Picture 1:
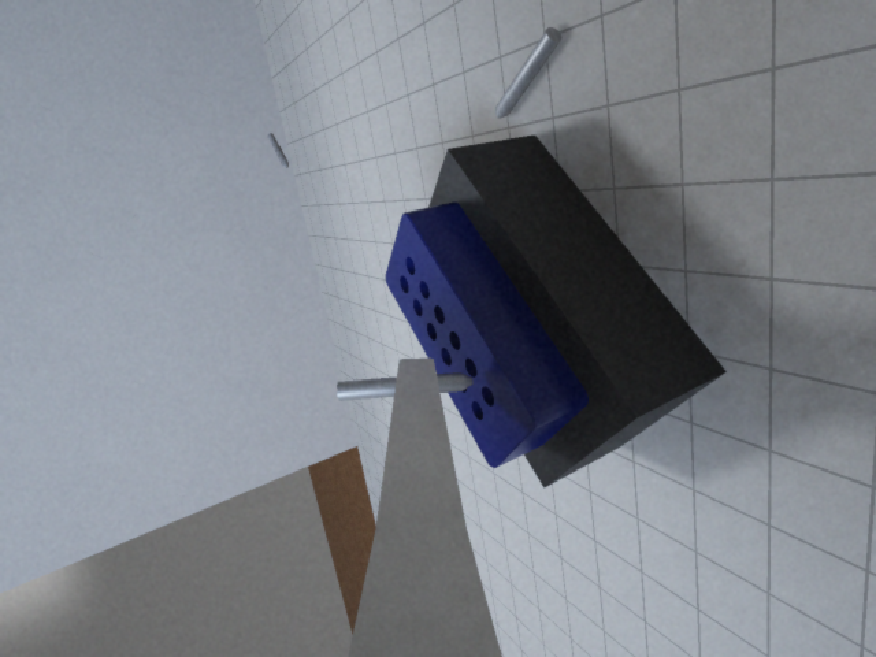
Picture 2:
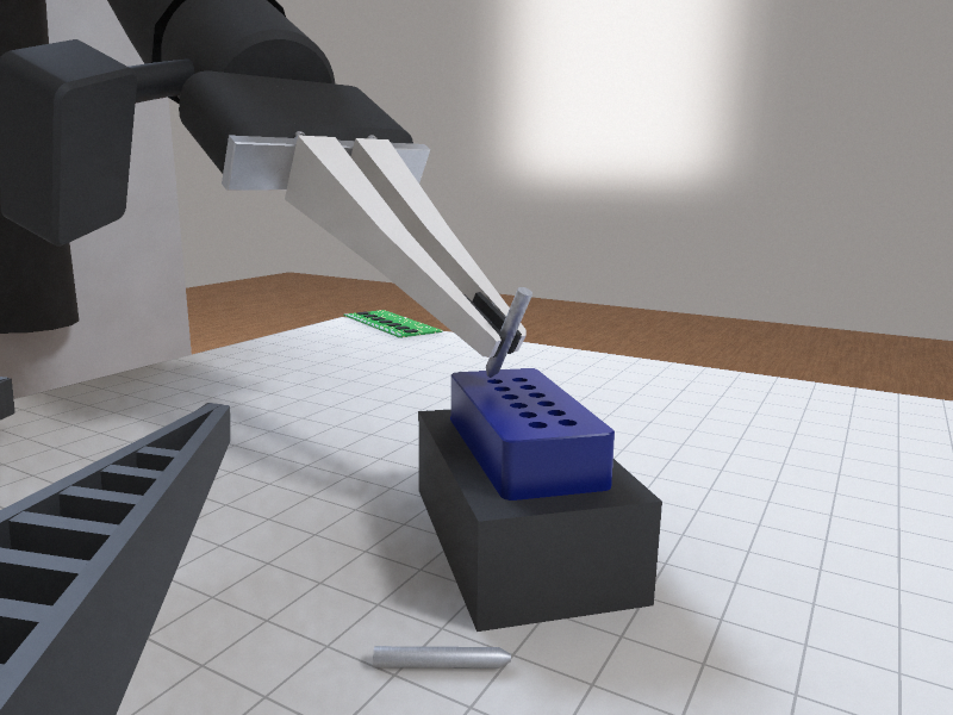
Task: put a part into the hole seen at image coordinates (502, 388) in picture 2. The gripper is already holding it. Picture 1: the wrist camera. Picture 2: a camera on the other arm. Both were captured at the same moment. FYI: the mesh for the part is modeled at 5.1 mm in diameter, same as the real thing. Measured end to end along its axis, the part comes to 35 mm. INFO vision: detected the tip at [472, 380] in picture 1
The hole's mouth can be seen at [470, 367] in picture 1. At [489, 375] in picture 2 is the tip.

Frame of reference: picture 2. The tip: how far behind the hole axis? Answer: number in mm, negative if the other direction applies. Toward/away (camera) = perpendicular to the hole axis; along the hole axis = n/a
3.6
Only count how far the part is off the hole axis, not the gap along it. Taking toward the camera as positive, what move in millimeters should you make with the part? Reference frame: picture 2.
3.6 mm
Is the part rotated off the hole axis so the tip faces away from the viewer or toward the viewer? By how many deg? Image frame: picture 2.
Away, 19 degrees
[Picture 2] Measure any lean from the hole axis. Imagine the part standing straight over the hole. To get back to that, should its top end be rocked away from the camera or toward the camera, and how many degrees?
Away from the camera, 19 degrees.
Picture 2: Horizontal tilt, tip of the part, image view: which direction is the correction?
Right
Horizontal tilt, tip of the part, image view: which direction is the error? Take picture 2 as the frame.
Left
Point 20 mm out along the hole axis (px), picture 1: [406, 392]
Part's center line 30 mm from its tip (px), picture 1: [357, 389]
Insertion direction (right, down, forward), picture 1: [0.85, -0.28, 0.45]
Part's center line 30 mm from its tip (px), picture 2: [520, 303]
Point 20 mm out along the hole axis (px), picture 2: [503, 331]
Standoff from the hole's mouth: 3.5 mm
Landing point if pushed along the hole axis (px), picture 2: [489, 385]
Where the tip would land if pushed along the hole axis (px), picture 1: [483, 376]
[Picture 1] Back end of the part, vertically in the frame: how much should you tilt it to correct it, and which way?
17°, down
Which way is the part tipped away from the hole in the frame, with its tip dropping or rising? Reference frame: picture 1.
dropping
